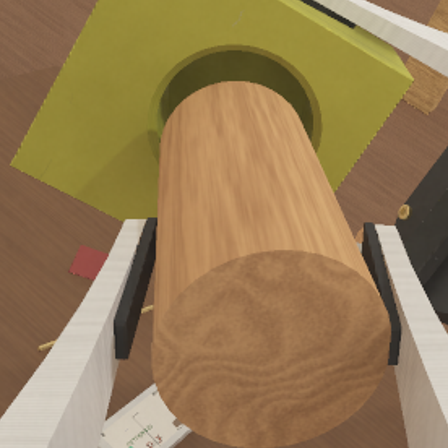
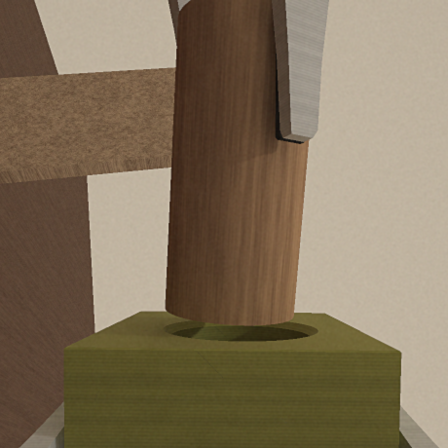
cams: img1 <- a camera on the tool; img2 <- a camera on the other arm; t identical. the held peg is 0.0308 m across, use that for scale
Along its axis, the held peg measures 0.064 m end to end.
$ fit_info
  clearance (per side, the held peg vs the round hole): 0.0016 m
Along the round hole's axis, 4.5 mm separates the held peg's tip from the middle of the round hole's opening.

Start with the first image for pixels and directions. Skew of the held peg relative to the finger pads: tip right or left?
Left
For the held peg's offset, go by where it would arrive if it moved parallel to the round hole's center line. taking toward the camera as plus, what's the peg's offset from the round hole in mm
-3 mm
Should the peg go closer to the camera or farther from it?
Closer
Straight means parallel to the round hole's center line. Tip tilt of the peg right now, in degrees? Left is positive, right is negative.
+6°
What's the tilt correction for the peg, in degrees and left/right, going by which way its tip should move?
6° right
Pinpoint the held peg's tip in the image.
(233, 150)
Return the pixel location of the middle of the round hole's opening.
(235, 128)
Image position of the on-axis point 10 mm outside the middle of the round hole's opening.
(233, 147)
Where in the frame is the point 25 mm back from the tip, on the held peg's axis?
(245, 207)
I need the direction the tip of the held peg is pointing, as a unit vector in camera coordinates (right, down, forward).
[-0.14, -0.35, 0.93]
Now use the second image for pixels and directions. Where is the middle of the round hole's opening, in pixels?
(240, 328)
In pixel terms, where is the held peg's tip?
(229, 310)
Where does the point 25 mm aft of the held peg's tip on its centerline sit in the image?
(236, 205)
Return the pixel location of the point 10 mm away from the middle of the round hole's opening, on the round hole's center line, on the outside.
(240, 287)
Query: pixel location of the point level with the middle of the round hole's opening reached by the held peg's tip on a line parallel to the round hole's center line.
(229, 328)
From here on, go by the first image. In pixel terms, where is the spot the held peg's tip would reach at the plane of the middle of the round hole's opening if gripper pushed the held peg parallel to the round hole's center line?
(234, 141)
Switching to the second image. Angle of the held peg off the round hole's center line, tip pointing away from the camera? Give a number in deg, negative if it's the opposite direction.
5
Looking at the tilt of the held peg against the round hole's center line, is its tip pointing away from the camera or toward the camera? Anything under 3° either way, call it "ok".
Away
